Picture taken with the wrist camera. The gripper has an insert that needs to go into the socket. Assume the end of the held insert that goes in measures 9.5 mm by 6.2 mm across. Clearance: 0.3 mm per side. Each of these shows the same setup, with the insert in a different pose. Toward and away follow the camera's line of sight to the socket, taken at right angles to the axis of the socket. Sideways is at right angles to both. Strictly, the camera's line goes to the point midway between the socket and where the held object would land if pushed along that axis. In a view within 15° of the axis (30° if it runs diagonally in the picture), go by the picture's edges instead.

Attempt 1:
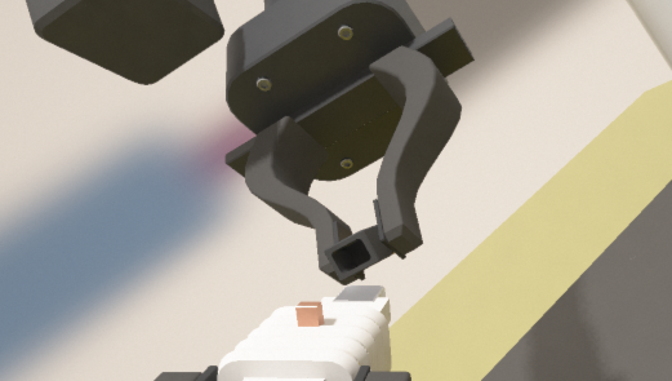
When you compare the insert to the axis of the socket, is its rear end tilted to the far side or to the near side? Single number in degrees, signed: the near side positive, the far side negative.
+2
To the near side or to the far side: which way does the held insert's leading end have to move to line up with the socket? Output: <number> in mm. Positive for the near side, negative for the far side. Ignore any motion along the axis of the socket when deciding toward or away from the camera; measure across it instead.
-9
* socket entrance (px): [351, 256]
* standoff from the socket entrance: 20 mm

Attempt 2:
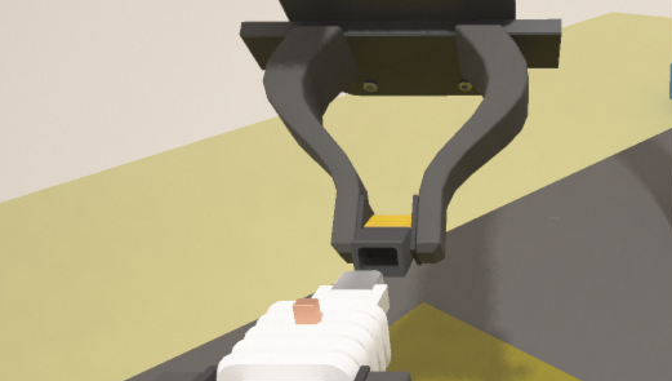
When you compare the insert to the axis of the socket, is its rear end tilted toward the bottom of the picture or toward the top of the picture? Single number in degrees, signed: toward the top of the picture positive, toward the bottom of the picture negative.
0
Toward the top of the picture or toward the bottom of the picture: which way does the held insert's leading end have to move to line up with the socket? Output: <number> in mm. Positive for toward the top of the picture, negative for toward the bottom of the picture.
0
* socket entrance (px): [378, 259]
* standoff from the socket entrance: 11 mm

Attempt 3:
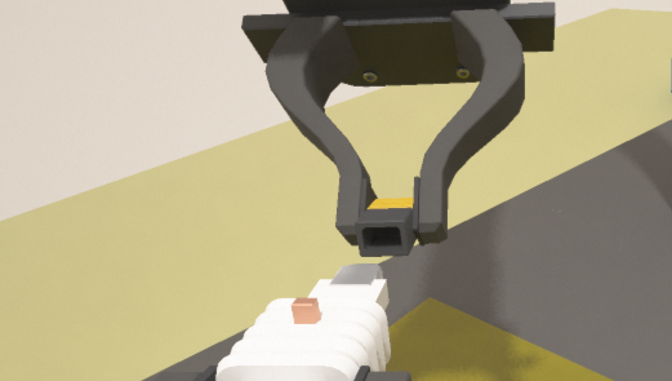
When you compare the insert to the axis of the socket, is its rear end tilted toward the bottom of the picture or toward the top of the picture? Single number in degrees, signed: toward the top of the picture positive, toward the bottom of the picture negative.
-2
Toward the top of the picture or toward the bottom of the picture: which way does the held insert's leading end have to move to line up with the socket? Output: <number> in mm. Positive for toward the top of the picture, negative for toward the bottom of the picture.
+2
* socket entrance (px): [382, 239]
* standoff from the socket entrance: 17 mm

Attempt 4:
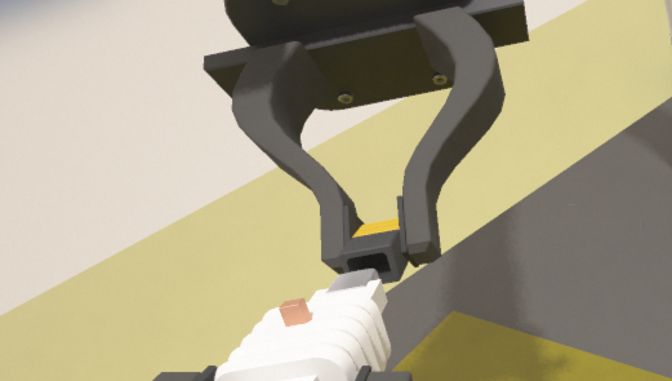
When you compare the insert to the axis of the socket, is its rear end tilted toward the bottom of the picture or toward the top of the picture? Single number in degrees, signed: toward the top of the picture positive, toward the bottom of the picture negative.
0
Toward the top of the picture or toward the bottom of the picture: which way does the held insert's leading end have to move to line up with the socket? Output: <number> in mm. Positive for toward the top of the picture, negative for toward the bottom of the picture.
0
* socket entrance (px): [369, 267]
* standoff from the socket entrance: 5 mm

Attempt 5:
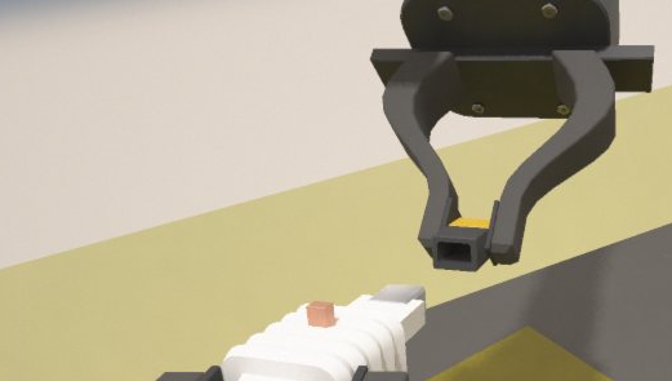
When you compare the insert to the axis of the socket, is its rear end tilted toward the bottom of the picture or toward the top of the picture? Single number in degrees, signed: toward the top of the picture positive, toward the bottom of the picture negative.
0
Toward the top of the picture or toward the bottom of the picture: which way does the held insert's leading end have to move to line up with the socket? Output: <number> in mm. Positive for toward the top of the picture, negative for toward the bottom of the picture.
+1
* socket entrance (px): [454, 254]
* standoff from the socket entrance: 28 mm

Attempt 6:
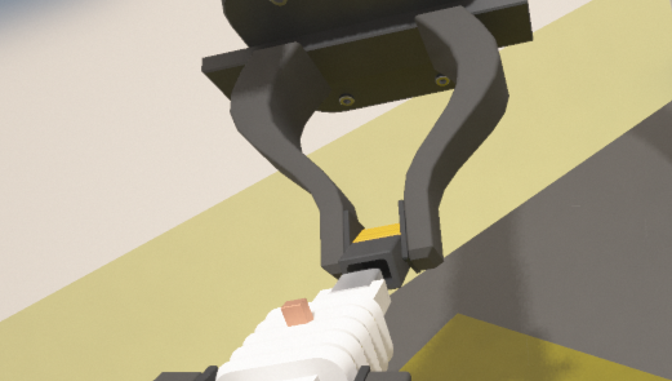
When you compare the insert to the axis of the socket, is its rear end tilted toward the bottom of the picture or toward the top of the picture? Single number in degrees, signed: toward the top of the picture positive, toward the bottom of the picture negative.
0
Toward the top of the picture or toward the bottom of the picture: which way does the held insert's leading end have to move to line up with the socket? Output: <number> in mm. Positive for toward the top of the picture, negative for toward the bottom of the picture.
0
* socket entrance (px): [369, 274]
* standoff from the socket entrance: 1 mm

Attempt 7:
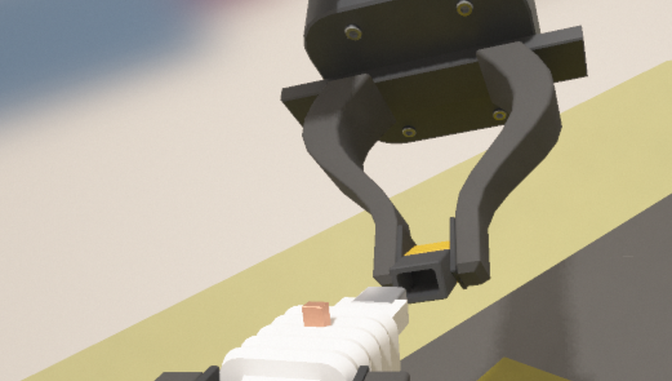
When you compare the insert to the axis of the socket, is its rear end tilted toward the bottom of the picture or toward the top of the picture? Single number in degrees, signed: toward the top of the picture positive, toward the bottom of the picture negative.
-1
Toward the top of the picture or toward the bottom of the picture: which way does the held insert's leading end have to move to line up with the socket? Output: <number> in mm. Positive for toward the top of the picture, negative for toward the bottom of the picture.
+1
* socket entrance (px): [417, 283]
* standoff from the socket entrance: 5 mm

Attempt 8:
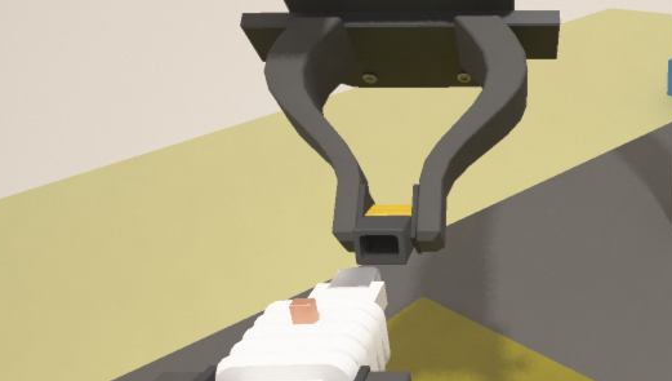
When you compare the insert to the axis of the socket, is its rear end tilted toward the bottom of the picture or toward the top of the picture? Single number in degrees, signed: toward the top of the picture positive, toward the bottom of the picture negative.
-1
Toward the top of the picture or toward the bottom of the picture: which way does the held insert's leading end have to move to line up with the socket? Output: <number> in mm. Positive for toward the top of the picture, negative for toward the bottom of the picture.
+1
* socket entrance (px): [379, 247]
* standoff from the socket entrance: 14 mm
